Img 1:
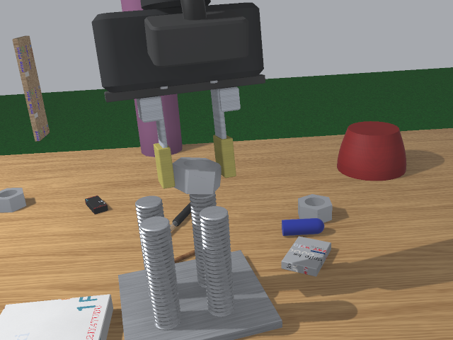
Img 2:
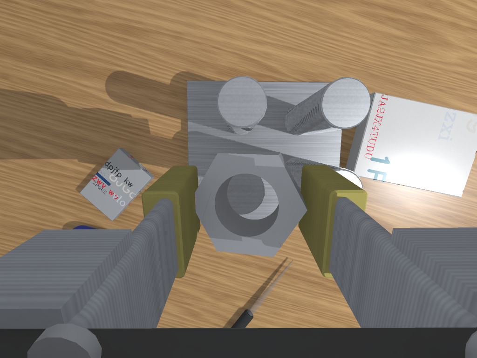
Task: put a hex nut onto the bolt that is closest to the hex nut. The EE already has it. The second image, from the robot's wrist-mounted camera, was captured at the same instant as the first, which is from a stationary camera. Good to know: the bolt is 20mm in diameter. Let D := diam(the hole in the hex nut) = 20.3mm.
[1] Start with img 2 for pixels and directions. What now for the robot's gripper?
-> Swing the hex nut's rear end 11 degrees to the right, pivoting on its leading end. Move the hex nut 4.7 mm to the left. Then guide it straight on.
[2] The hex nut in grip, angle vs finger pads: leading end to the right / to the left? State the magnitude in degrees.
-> 11 degrees right
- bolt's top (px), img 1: (202, 192)
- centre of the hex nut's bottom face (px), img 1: (195, 186)
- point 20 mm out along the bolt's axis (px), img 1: (200, 166)
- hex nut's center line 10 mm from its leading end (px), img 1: (196, 173)
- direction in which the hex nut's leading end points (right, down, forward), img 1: [-0.12, 0.95, 0.30]
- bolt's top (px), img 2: (240, 191)
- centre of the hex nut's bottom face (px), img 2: (253, 193)
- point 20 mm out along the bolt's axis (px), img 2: (241, 203)
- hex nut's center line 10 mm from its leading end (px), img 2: (249, 200)
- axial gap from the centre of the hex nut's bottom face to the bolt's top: 5.7 mm
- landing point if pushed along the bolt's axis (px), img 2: (252, 190)
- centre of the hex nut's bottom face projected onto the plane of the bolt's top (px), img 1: (196, 193)
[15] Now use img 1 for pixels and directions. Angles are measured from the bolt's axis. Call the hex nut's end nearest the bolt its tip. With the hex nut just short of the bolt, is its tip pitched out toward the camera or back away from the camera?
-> Out toward the camera
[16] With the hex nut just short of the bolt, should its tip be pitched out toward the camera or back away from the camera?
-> Back away from the camera
